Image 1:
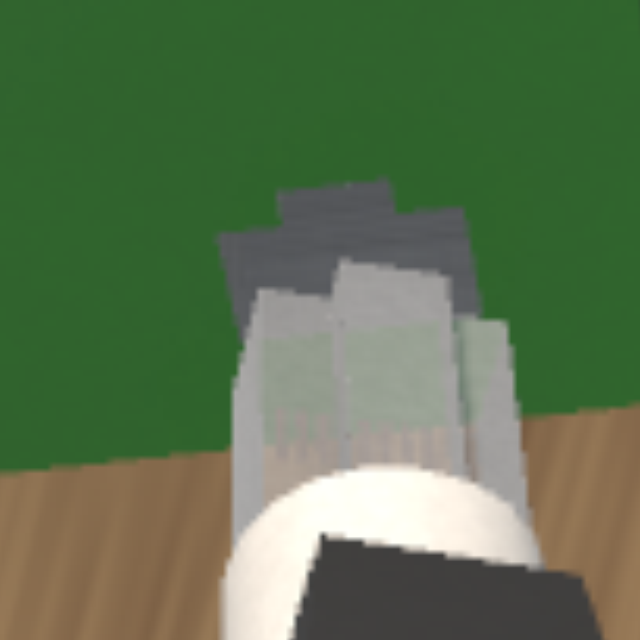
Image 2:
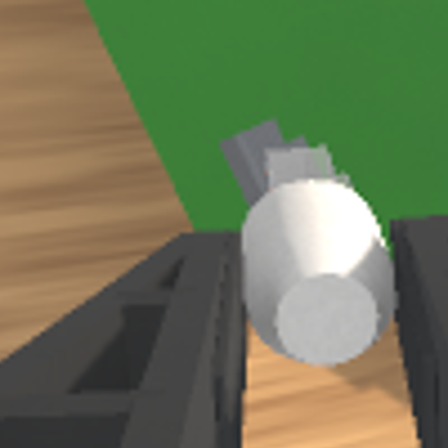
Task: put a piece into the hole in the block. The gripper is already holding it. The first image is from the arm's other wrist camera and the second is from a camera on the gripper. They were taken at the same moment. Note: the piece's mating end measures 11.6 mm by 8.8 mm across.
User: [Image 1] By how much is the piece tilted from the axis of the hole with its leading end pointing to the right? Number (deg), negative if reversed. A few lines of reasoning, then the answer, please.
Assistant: Leading end at (368, 357)
10 mm back along its center line: (377, 504)
If it were straight, that would be at (367, 513)
The difference has a component of 10.0 px to the right
At about 22.85 px/mm, that's 10.0 / 22.85 = 0.4 mm
Its rear end leans asin(0.4 / 10) = 2° that way, so its leading end points to the left
Final answer: -2
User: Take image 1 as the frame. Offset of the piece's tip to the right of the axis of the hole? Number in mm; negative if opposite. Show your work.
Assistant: Leading end at (368, 357), hole at (350, 275)
Gap along the axis ≈ 9.7 mm
Pushed straight in, it lands at (368, 220)
Its miss has a component of 18.0 px to the right
Scale that way ≈ 20.57 px/mm
Offset = 18.0 / 20.57 = 0.9 mm
Final answer: 0.9
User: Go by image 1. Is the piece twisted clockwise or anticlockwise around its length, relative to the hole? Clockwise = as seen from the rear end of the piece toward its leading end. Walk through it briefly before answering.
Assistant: Across its leading end, its midline runs from (244, 340) to (490, 374)
Matched to the hole, that would run from (244, 375) to (492, 339)
So it's rolled about 21° clockwise
Final answer: clockwise
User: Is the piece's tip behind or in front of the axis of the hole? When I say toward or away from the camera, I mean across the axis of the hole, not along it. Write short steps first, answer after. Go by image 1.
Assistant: Image 1: leading end at (368, 357), hole at (350, 275)
Image 2: leading end at (299, 198), hole at (267, 176)
Let g be the gap along the axis, d the offset away from image 1's camera, and s the offset to the right in image 1
s ≈ 0.9 mm
In image 1 it looks 3.7 mm out along the axis: 0.66 g + 0.75 d = 3.7
In image 2 it looks 3.6 mm across the axis (right is positive): -0.95 d + 0.31 s = 3.6
Solving: g = 9.6 mm, d = -3.5 mm
Final answer: in front
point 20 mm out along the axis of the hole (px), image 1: (347, 575)
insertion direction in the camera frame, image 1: [0.00, -0.56, 0.83]
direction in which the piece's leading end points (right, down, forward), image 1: [-0.04, -0.52, 0.85]
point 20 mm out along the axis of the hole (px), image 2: (265, 226)
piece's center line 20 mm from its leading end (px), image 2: (313, 259)
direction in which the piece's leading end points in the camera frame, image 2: [-0.05, -0.23, 0.97]
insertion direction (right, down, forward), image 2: [0.01, -0.21, 0.98]
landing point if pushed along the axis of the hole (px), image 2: (298, 175)
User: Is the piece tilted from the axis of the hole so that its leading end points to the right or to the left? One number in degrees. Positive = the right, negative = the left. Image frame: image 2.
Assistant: -3
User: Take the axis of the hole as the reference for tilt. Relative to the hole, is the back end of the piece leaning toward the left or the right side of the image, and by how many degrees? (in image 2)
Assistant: Toward the right side, 3 degrees
